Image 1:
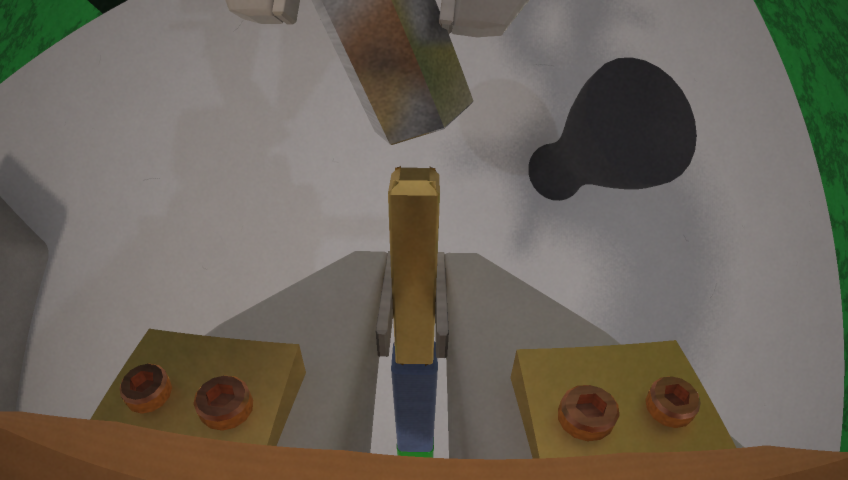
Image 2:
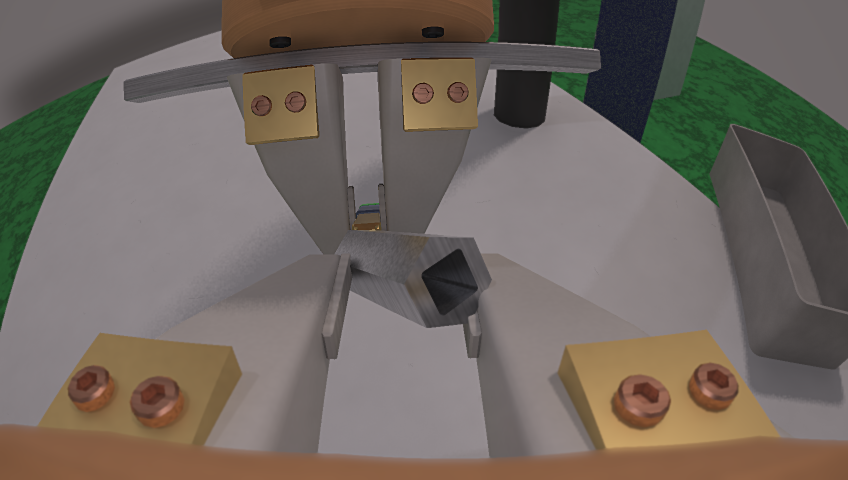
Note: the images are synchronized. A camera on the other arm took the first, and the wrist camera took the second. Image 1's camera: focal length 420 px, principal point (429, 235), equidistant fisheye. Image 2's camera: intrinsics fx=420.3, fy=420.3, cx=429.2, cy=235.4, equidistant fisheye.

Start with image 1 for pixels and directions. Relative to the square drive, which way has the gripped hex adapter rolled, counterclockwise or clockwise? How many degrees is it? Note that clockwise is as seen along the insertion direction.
counterclockwise, 23°

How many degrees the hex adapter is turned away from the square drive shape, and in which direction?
23° counterclockwise
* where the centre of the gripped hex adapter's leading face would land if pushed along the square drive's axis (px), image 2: (364, 254)

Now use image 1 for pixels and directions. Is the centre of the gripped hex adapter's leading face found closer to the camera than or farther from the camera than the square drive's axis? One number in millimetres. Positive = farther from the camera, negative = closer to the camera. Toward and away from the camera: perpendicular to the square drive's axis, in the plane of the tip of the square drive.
3.3

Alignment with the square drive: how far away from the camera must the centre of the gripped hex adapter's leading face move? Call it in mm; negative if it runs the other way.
-3.3
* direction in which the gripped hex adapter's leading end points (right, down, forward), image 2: [-0.49, -0.04, 0.87]

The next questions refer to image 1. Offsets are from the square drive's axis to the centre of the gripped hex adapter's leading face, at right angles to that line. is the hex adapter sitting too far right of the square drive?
yes
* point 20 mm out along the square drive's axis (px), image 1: (416, 11)
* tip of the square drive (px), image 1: (414, 173)
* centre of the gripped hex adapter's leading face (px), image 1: (423, 118)
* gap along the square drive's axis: 6.3 mm
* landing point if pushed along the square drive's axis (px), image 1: (422, 163)
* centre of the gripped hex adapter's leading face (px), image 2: (363, 259)
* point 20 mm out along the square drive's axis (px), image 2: (364, 254)

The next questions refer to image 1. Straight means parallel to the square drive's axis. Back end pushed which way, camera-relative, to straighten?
Away from the camera.

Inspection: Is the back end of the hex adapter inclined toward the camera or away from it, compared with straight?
The back end is inclined 2° toward the camera.

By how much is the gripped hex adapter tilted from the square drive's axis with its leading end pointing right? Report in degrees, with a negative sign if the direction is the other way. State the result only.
22
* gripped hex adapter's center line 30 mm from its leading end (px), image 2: (440, 279)
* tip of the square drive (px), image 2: (367, 238)
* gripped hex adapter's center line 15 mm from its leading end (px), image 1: (376, 8)

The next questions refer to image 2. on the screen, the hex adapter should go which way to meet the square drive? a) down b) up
b

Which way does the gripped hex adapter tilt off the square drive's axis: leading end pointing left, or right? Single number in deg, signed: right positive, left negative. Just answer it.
-22

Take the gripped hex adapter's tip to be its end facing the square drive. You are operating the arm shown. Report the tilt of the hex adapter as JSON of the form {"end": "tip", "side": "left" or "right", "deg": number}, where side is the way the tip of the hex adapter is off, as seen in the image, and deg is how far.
{"end": "tip", "side": "left", "deg": 22}
